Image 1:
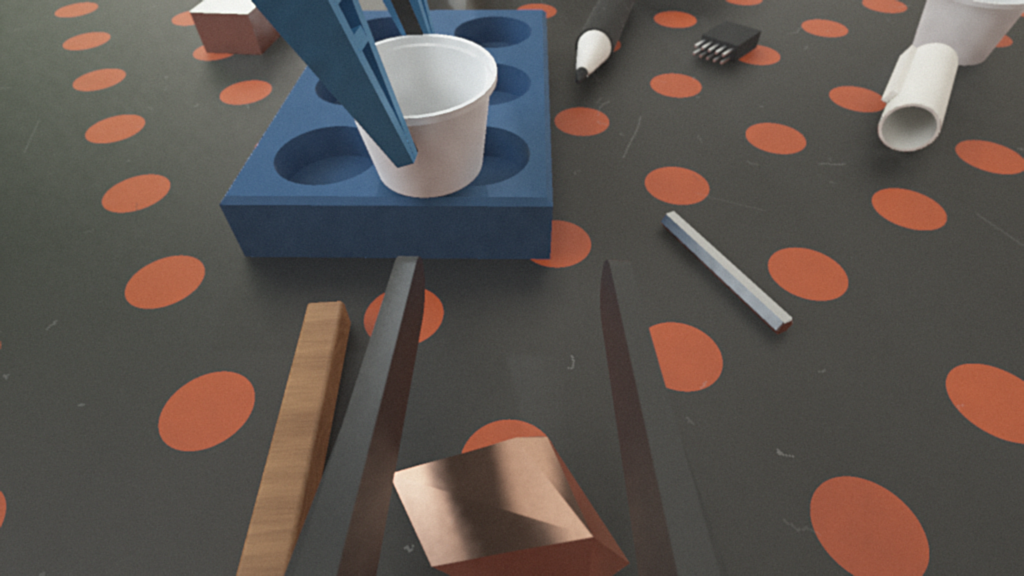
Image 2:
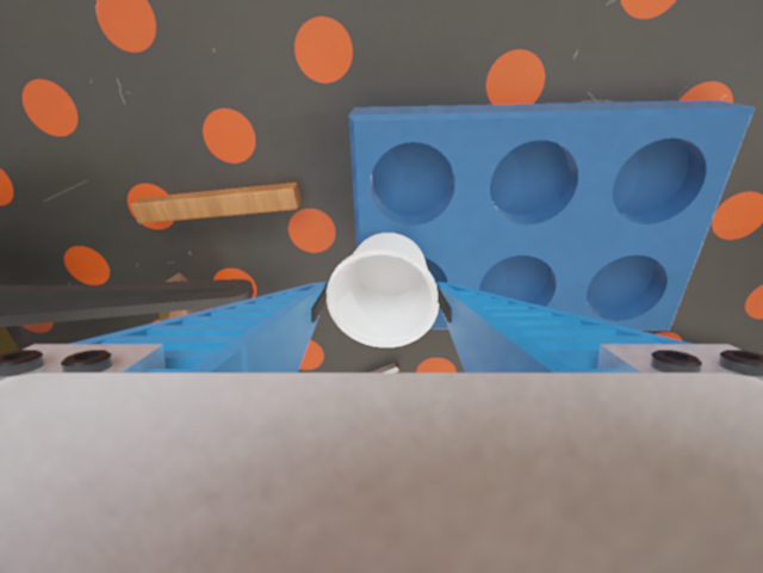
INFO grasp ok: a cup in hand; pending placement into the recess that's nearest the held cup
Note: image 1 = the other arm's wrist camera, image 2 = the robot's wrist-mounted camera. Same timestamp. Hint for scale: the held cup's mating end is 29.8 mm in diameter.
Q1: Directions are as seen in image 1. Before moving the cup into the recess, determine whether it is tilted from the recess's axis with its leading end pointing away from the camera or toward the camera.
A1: Away
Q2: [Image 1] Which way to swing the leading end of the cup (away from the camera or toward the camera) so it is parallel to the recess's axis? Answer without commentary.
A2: Toward
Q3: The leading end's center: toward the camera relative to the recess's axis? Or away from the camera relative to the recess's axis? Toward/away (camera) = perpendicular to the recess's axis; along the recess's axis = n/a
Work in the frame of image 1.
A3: Toward
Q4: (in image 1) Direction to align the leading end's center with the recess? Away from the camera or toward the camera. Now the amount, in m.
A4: Away, 0.0072 m
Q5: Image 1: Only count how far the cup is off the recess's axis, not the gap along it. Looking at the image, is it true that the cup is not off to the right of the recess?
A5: Yes
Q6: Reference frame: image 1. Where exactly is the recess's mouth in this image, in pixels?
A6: (476, 154)
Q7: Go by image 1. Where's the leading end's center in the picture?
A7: (430, 163)
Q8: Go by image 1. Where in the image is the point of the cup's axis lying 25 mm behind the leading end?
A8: (417, 83)
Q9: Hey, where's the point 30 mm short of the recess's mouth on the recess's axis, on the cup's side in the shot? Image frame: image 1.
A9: (469, 56)
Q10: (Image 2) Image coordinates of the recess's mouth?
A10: (411, 289)
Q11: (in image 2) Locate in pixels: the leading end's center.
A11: (389, 266)
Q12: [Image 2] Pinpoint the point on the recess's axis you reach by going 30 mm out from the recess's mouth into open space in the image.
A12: (412, 329)
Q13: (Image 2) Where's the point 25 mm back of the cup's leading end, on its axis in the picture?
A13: (382, 297)
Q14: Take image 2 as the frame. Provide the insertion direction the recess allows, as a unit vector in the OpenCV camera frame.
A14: [0.05, -0.50, 0.86]
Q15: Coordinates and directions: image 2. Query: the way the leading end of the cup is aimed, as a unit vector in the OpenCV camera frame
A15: [0.11, -0.50, 0.86]
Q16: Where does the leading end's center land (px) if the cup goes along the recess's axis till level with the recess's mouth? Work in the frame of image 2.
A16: (389, 263)
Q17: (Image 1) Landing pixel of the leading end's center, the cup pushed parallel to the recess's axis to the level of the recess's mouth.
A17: (431, 171)
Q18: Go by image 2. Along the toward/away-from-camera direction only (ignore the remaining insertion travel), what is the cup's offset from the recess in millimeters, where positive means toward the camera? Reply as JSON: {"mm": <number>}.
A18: {"mm": 12.4}
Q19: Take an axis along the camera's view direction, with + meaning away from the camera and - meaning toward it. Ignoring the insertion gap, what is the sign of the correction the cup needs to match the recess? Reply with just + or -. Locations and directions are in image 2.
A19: +
